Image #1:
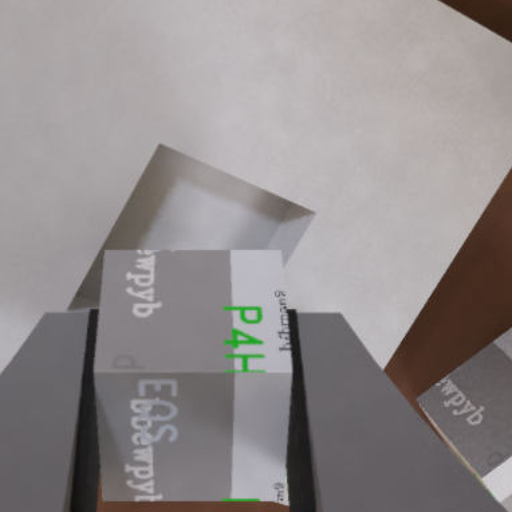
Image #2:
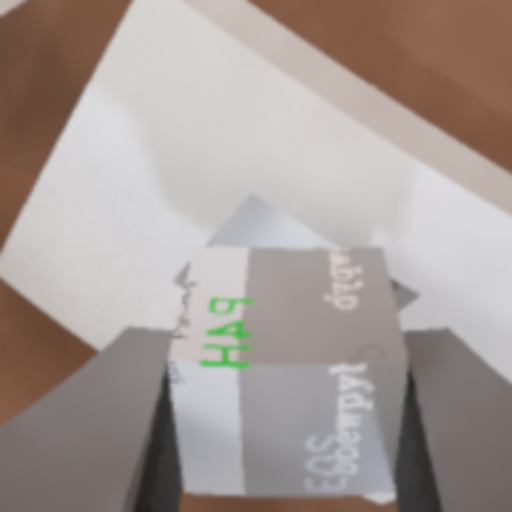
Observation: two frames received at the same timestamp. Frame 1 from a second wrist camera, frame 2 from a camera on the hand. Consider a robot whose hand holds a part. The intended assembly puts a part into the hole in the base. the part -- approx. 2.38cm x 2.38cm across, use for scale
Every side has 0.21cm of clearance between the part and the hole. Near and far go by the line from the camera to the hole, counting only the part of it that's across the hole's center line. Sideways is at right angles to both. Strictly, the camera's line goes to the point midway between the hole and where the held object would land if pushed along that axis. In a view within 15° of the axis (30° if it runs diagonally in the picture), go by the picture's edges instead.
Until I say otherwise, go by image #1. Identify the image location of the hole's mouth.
x=193, y=260
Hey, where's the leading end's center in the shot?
x=193, y=315
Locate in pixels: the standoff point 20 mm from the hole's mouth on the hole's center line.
x=239, y=329
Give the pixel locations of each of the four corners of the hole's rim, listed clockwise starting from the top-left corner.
x=159, y=143, x=316, y=212, x=224, y=366, x=66, y=310
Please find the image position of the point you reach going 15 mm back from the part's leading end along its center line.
x=193, y=393
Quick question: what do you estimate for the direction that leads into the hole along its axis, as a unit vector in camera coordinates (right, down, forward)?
[-0.30, -0.39, 0.87]
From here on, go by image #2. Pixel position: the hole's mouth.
x=287, y=292
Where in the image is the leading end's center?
x=288, y=317
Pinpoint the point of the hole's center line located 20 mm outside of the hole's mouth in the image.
x=239, y=395
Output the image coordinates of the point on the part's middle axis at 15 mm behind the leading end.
x=288, y=391
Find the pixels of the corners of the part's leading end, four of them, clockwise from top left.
x=194, y=245, x=382, y=246, x=373, y=375, x=203, y=374
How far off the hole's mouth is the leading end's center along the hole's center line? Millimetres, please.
8.0 mm
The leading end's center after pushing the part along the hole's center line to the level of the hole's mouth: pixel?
x=305, y=278
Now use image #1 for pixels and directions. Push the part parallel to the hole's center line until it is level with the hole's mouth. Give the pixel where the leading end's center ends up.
x=176, y=288
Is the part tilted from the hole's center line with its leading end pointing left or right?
Right
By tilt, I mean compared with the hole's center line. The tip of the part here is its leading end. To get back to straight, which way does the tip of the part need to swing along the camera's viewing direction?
Away from the camera
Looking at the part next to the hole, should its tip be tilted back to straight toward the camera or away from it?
Its tip should be tilted back away from the camera.
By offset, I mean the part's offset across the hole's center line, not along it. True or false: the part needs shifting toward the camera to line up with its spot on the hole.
True
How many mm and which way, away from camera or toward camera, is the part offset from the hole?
2.4 mm away from the camera.
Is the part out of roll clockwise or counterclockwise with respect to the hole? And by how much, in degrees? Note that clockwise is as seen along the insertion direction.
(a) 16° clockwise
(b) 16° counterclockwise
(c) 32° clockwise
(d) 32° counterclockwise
d
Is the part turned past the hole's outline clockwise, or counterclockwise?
counterclockwise
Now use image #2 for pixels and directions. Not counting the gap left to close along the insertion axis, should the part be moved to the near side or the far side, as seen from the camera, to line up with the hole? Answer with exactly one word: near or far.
far
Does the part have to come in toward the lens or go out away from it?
out
